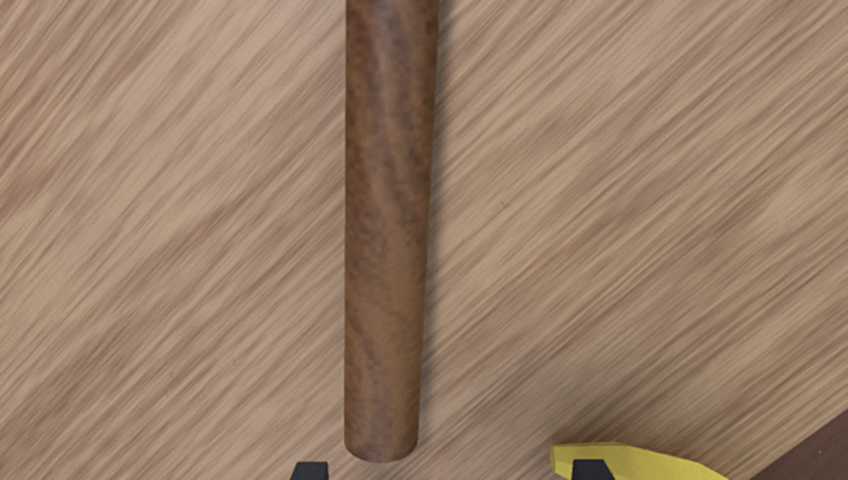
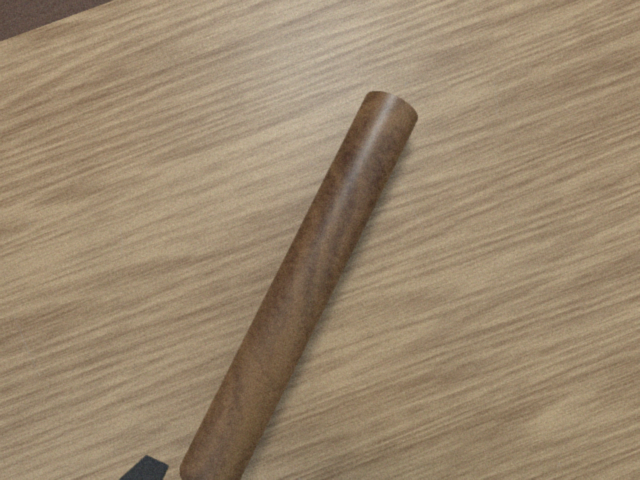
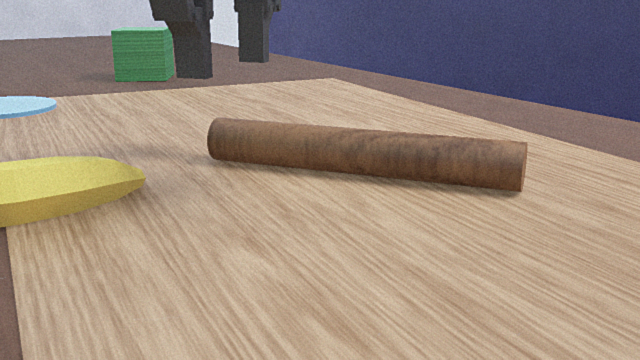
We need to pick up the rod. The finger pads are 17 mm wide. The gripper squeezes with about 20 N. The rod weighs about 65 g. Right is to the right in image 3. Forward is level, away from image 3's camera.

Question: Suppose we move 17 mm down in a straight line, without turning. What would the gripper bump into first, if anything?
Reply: Nothing
